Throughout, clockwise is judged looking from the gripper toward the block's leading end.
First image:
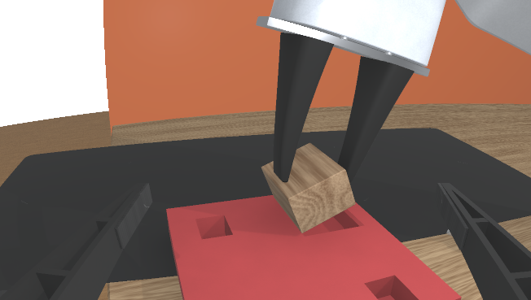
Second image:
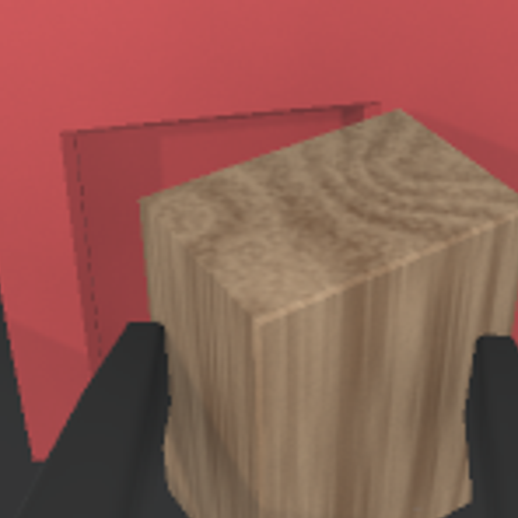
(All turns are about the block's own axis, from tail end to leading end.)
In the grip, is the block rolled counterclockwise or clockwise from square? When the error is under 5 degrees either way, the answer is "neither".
neither
